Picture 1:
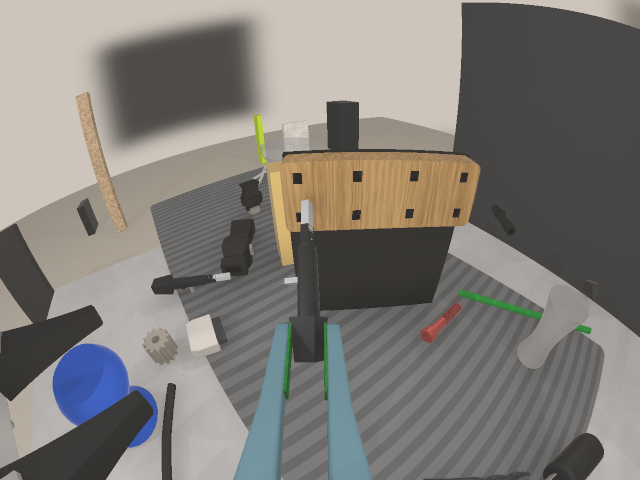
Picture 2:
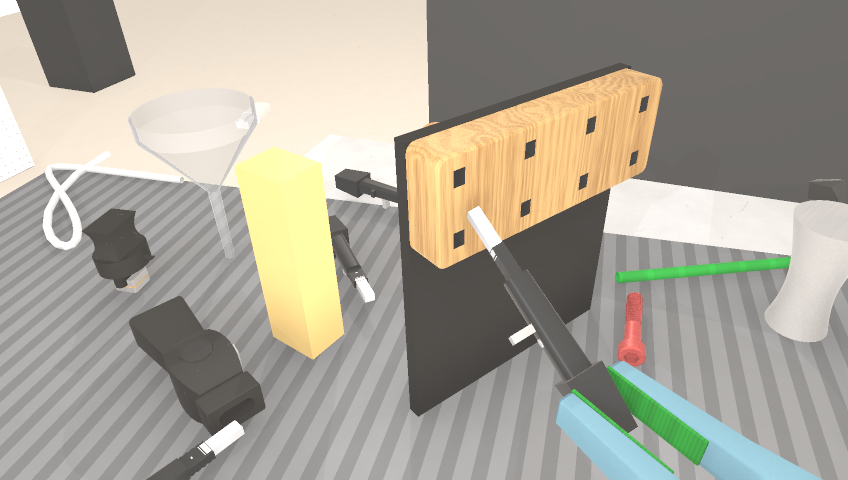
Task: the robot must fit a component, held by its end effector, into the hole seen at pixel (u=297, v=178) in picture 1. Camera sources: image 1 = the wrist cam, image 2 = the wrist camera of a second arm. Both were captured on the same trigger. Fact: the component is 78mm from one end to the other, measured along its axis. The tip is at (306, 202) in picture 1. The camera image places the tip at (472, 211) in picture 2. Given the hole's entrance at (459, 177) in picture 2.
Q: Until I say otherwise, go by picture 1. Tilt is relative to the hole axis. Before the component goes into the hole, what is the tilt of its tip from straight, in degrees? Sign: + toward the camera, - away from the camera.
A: +34°
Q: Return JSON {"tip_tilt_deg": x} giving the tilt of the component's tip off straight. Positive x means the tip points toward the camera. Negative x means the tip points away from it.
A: {"tip_tilt_deg": 34}
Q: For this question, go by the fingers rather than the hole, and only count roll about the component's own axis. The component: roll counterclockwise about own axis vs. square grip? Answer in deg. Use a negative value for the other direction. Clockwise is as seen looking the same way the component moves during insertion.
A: 23
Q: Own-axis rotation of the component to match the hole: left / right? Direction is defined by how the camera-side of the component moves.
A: Right
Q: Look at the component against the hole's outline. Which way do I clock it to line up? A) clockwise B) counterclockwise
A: A
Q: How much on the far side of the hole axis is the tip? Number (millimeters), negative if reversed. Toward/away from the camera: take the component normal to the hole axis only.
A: 12.0
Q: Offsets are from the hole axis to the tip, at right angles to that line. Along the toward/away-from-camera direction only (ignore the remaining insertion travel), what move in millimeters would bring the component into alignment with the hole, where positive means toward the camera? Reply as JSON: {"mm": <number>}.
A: {"mm": 12.0}
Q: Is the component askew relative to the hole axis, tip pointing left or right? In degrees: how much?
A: Left, 5°
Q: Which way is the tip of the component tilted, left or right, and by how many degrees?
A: Left, 5 degrees
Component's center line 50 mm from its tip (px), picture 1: (308, 299)
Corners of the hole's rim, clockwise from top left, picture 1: (292, 173), (301, 172), (302, 183), (293, 184)
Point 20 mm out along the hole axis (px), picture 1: (294, 195)
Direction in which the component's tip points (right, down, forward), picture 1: [-0.03, -0.93, 0.35]
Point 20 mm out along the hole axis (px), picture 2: (505, 203)
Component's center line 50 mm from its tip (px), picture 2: (561, 348)
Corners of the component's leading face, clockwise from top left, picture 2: (468, 211), (478, 205), (477, 211), (466, 217)
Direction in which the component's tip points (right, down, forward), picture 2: [-0.51, -0.83, 0.23]
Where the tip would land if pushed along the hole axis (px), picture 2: (468, 209)
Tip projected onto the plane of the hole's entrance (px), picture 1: (306, 200)
